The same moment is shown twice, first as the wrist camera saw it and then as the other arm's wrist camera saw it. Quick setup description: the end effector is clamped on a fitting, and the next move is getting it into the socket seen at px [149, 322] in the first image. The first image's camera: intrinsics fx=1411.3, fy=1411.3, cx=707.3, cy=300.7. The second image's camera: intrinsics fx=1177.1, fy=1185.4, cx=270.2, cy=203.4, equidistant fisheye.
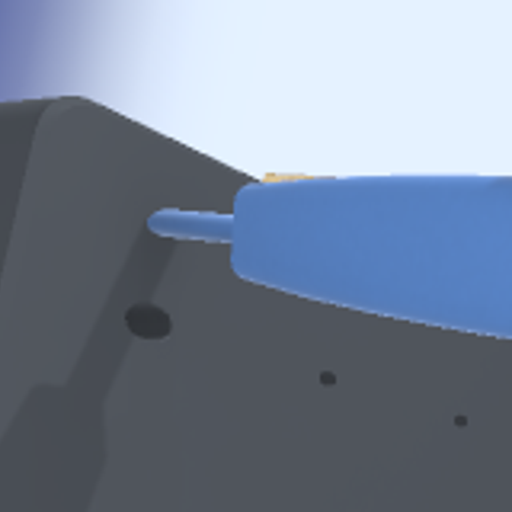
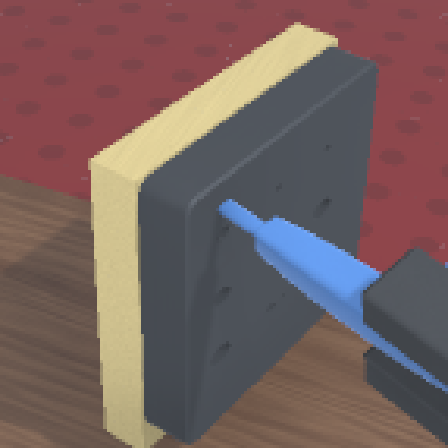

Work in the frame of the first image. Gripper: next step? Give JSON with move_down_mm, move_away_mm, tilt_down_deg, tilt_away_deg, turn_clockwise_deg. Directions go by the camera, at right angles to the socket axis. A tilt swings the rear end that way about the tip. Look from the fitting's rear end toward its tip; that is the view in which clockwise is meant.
{"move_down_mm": 8.1, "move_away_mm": -1.8, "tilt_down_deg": -5, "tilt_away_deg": 7, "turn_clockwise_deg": 15}
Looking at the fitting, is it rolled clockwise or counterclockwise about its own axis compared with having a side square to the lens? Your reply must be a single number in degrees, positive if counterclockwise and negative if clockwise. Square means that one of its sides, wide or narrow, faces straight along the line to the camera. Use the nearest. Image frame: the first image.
+2
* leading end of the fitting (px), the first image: (168, 223)
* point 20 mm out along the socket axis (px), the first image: (343, 323)
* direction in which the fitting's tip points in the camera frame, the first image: [-0.84, -0.09, 0.53]
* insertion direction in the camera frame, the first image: [-0.90, 0.00, 0.43]
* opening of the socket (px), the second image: (223, 233)
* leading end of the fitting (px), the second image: (224, 205)
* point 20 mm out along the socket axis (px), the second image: (295, 266)
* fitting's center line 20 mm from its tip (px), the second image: (292, 251)
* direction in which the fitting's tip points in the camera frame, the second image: [-0.76, -0.50, 0.43]
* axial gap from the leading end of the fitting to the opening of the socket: 0 mm
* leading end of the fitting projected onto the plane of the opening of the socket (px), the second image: (223, 204)
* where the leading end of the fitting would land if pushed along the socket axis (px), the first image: (165, 223)
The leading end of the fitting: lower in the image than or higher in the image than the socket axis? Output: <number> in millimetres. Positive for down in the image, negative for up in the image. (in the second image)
-6
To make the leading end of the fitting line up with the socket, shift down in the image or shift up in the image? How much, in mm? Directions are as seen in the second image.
6 mm down
